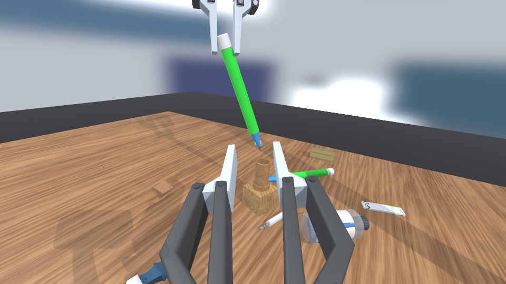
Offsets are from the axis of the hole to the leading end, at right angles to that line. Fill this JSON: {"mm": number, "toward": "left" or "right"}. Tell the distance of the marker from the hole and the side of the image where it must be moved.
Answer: {"mm": 4.8, "toward": "right"}
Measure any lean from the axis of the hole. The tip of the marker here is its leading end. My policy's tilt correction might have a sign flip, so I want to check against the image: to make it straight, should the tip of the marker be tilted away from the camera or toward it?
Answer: The tip should be tilted toward the camera.
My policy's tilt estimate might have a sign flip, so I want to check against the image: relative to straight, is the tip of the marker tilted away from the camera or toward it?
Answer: The tip is tilted away from the camera.
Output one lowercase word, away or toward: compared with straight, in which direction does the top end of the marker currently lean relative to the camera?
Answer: toward
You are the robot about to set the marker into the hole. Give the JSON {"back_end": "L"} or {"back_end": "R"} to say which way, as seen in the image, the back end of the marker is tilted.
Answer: {"back_end": "L"}
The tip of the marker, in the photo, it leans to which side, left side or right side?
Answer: right
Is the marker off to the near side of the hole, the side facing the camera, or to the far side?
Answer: far
